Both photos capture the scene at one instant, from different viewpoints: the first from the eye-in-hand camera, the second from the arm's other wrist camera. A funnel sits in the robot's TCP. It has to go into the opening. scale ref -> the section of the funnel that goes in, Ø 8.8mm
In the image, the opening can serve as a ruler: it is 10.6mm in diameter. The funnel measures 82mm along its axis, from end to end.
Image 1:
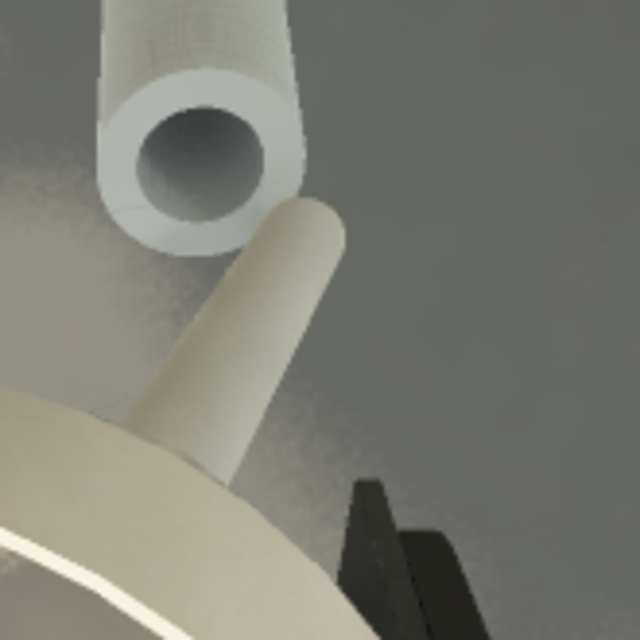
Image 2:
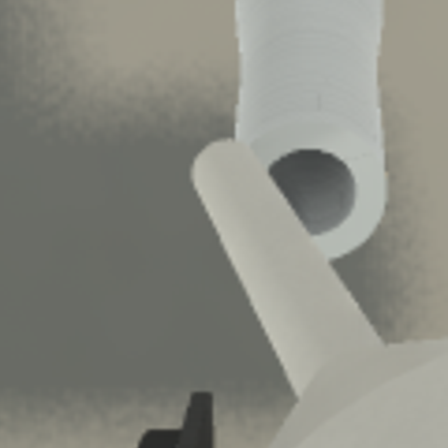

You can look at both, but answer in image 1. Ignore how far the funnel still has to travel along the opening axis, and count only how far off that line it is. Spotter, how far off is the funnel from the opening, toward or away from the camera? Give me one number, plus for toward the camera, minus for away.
-6.2 mm

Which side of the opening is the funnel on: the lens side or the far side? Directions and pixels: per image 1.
the far side

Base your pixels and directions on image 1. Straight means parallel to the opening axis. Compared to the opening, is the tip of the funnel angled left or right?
Right.

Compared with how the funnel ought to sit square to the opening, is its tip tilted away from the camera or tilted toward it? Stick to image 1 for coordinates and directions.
Away from the camera

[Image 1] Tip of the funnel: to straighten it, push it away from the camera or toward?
Toward
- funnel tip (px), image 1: (302, 237)
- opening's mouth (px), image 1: (199, 166)
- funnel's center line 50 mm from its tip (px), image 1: (109, 563)
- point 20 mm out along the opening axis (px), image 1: (206, 291)
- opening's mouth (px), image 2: (308, 192)
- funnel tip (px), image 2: (224, 168)
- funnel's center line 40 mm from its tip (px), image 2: (347, 381)
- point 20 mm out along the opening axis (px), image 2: (307, 284)
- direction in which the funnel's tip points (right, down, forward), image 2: [-0.40, -0.32, 0.86]
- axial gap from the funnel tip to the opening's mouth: 3.0 mm
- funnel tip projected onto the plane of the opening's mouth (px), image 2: (225, 156)
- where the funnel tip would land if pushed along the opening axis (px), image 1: (300, 219)

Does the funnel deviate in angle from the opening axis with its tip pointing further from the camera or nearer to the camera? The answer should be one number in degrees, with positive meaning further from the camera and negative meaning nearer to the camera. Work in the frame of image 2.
-2

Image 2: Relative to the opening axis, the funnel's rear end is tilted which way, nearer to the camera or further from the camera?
further
